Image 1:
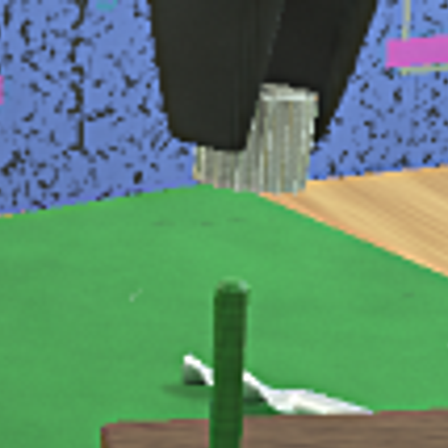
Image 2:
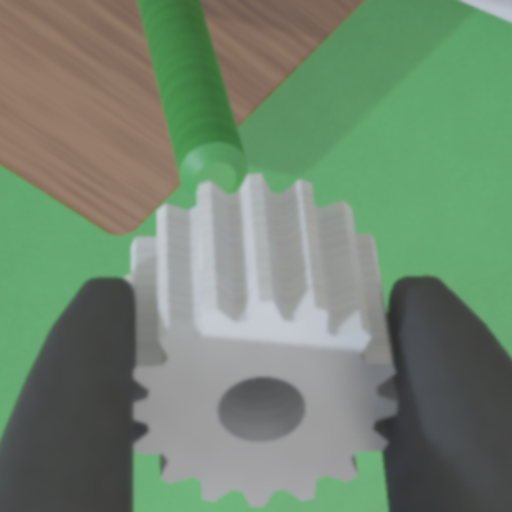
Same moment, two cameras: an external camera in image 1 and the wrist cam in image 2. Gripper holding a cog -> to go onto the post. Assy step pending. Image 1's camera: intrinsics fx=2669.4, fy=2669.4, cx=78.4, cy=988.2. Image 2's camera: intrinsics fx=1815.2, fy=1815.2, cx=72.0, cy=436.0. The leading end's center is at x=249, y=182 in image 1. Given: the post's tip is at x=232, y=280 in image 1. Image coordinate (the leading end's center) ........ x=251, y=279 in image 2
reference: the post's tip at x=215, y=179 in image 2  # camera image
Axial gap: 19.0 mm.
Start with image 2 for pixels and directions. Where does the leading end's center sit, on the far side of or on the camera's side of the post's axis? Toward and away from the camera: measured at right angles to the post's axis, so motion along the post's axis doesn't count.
Camera's side

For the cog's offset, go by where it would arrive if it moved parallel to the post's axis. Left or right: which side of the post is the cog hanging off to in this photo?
right

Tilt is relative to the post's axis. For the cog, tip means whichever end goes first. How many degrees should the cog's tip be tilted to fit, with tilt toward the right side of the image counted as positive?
-7°

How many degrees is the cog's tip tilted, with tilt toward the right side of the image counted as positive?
7°

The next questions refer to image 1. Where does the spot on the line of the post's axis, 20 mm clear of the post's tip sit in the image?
x=237, y=173

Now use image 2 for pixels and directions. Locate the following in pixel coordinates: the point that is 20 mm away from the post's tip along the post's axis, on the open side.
x=251, y=314

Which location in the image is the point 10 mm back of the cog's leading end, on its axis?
x=257, y=356

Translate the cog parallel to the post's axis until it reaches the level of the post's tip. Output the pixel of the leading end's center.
x=216, y=152

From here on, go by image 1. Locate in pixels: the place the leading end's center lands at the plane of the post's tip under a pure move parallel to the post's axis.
x=244, y=283

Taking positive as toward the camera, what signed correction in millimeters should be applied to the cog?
-1.8 mm
